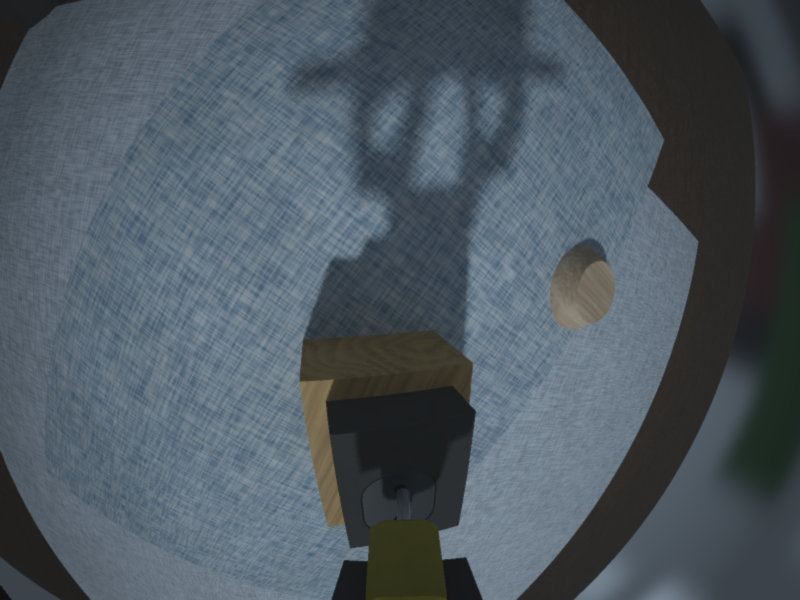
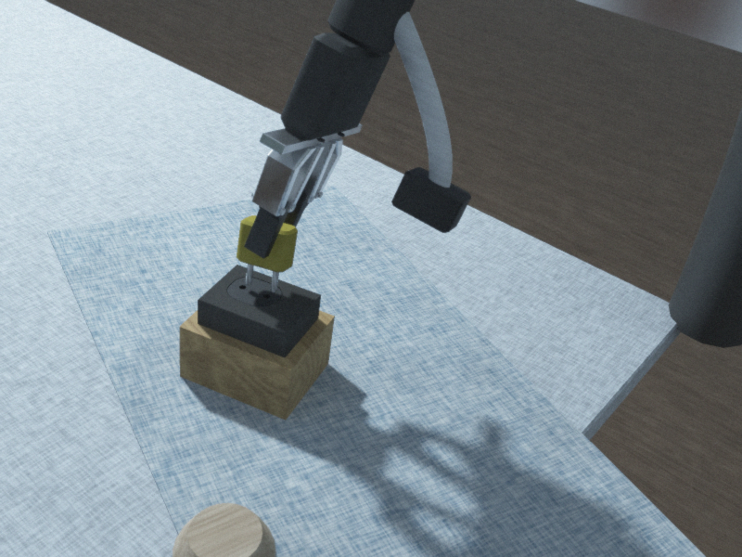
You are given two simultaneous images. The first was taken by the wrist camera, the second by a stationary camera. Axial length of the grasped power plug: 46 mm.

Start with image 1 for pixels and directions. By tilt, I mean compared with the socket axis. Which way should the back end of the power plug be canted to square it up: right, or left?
It should be canted right.
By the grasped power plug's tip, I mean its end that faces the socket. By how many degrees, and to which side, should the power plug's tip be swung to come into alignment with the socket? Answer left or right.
15 degrees, left
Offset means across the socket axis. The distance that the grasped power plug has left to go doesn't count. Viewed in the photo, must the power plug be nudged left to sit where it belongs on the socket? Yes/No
Yes
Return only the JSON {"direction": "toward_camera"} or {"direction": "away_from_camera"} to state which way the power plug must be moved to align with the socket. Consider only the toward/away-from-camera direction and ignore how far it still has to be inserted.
{"direction": "away_from_camera"}
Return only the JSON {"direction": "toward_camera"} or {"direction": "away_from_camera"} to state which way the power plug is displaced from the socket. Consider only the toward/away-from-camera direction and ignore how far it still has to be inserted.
{"direction": "toward_camera"}
